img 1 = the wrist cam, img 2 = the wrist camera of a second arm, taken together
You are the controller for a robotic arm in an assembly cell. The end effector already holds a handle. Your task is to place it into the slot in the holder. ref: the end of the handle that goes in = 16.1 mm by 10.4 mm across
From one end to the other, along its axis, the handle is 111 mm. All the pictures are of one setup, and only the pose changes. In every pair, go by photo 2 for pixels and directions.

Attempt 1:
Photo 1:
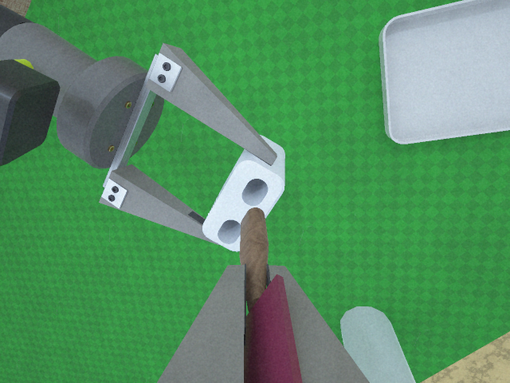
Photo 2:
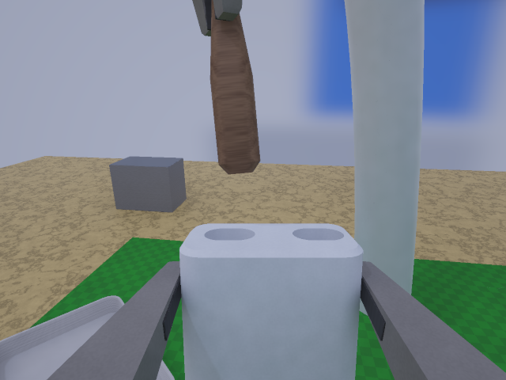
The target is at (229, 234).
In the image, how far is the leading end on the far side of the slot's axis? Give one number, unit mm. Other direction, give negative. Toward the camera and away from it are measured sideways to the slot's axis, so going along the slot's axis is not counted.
3

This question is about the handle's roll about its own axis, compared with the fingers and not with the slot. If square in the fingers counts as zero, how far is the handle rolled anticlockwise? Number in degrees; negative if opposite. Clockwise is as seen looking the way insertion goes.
-29

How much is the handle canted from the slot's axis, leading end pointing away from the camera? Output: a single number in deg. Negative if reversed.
-5
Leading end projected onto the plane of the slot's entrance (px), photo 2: (240, 231)
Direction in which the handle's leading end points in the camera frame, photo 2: [0.09, 0.99, 0.08]

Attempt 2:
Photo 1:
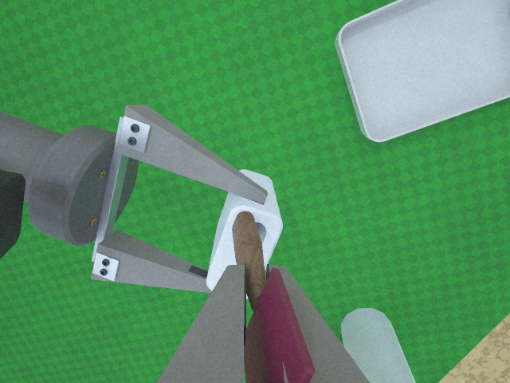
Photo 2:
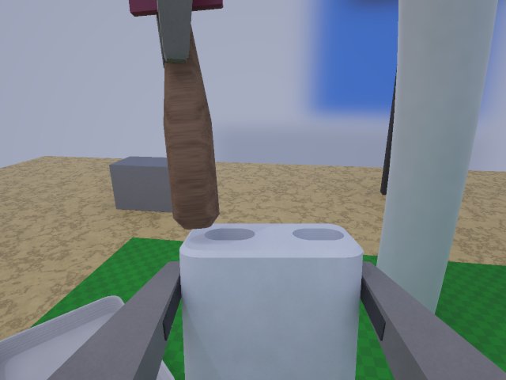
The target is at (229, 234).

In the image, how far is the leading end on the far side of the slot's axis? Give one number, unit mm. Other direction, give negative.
-9

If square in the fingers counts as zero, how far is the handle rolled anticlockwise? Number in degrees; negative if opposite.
-19

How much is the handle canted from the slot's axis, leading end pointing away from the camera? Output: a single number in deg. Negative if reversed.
-5
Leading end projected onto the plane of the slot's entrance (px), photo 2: (198, 243)
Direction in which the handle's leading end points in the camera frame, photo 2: [0.08, 0.99, 0.10]

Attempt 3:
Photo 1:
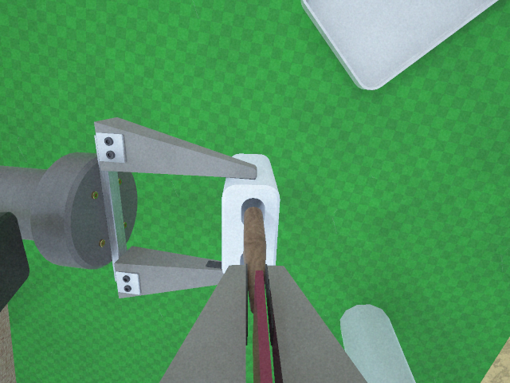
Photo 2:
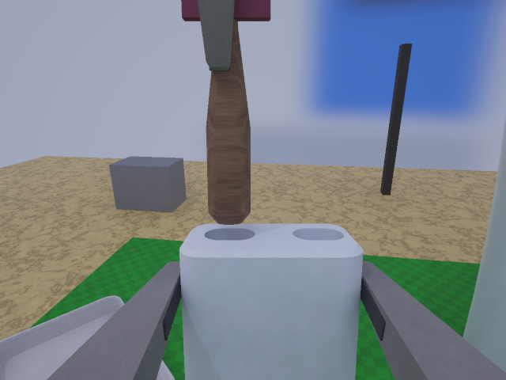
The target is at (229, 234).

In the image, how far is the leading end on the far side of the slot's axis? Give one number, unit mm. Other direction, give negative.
0

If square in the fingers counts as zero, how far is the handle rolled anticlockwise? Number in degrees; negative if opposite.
0

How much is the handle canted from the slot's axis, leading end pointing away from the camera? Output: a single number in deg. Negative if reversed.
0
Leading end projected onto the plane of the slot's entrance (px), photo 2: (229, 234)
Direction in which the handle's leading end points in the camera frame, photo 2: [0.00, 0.99, 0.17]

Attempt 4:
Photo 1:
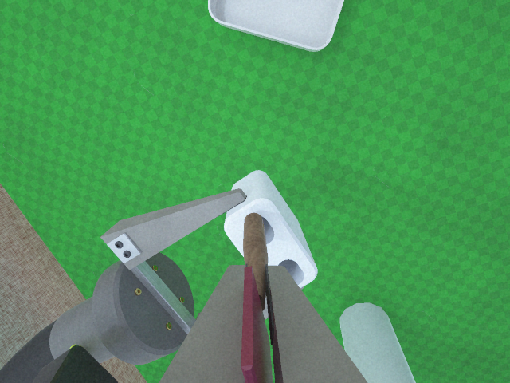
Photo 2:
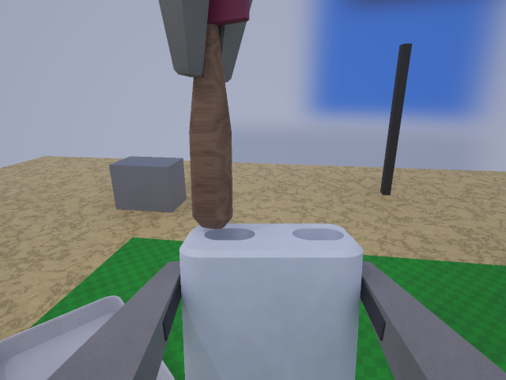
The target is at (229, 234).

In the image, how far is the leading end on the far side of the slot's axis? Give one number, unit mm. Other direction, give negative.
1

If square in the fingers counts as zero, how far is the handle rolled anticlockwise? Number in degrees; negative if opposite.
14

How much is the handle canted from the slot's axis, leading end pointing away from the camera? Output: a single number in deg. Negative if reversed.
0
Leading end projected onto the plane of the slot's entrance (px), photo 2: (212, 233)
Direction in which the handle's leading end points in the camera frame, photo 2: [0.00, 0.99, 0.17]

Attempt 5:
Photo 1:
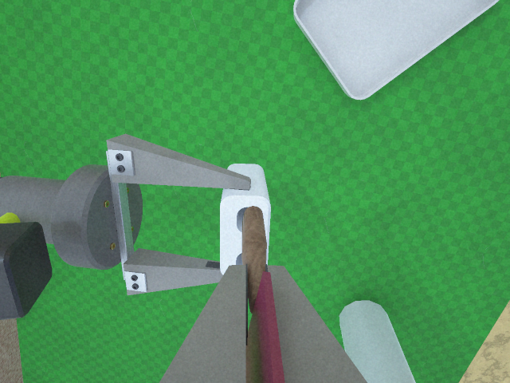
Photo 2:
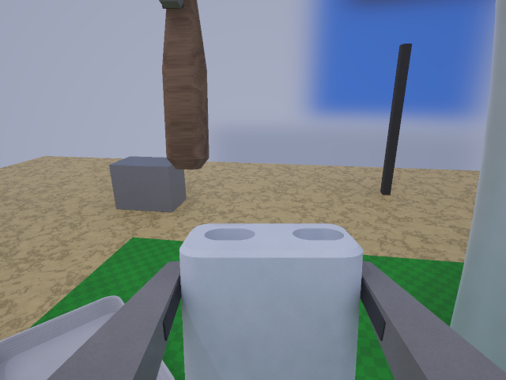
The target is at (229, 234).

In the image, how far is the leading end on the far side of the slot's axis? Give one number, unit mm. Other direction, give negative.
5

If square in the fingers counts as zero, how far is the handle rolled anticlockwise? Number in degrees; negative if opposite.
-10

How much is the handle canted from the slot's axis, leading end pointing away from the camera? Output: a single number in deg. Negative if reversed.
0
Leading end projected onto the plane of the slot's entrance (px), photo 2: (190, 232)
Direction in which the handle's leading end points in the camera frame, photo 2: [0.00, 0.99, 0.17]
